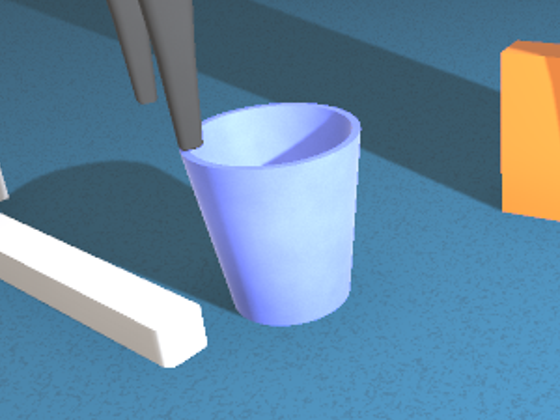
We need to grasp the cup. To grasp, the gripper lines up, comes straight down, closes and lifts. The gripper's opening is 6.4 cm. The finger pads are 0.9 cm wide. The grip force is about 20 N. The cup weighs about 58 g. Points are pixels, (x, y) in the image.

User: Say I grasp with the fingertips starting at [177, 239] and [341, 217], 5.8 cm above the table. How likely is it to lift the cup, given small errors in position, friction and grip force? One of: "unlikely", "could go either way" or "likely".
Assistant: unlikely
